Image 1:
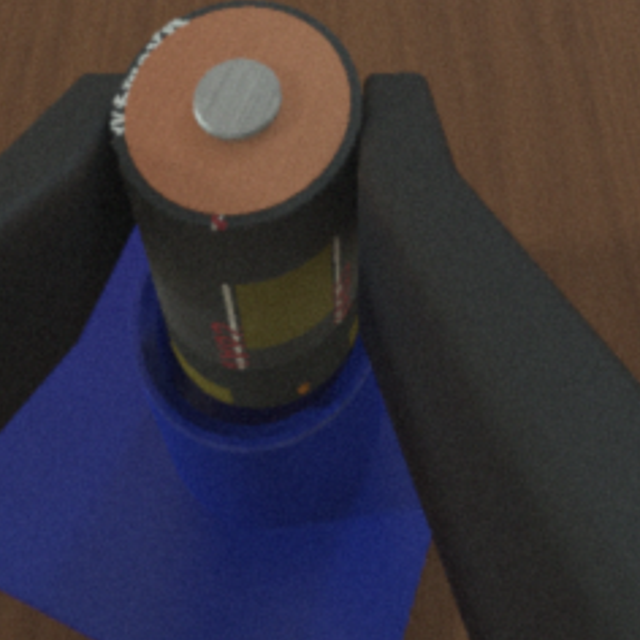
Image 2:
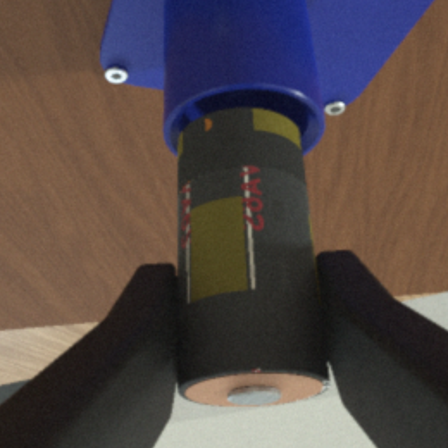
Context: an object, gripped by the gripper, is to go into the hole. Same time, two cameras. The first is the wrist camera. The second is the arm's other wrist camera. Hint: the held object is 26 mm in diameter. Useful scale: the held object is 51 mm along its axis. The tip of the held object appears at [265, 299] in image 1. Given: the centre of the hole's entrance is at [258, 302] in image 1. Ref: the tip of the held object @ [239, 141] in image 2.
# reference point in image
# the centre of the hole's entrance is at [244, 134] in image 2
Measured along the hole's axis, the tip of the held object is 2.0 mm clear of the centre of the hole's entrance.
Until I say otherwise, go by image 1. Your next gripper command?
Shift the object 1.1 mm left. Then guide it straight in.
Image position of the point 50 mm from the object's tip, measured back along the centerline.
[238, 102]
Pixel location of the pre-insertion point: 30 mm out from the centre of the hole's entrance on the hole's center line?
[239, 200]
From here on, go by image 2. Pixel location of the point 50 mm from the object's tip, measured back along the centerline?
[254, 391]
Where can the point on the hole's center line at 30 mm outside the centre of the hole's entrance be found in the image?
[254, 267]
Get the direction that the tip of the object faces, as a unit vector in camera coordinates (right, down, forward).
[-0.04, -0.81, 0.58]
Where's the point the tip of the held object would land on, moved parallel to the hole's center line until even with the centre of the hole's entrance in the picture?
[238, 133]
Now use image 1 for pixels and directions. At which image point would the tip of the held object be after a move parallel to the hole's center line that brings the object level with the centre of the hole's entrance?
[266, 305]
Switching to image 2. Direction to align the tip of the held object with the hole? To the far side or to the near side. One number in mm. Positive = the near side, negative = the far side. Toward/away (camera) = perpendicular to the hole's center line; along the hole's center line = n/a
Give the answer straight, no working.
-0.4
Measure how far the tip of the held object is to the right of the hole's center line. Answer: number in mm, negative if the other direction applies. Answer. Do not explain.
-1.2
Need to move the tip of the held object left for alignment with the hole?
no
